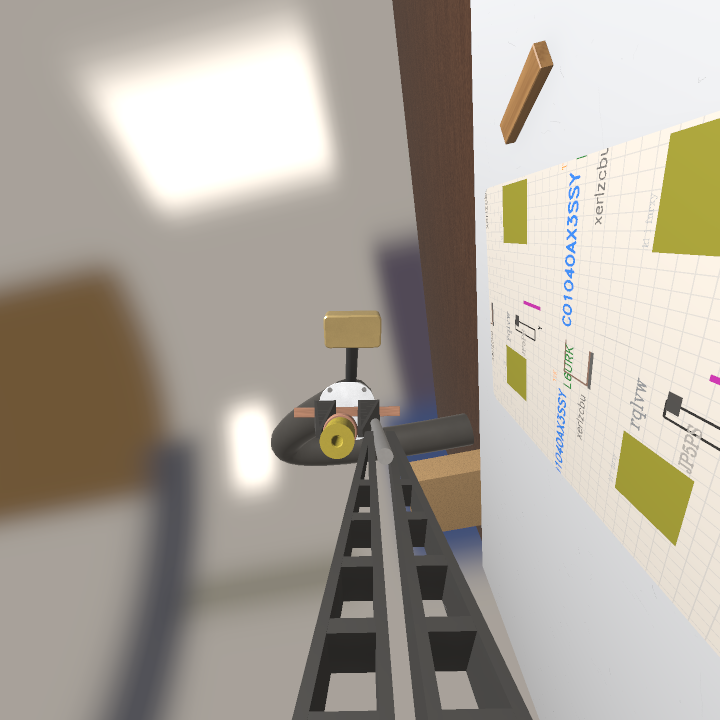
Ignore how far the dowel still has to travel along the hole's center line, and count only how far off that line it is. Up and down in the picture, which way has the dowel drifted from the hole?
Up
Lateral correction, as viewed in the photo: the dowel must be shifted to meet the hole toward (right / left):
Left
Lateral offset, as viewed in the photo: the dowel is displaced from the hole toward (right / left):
Right
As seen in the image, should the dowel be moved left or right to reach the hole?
Left
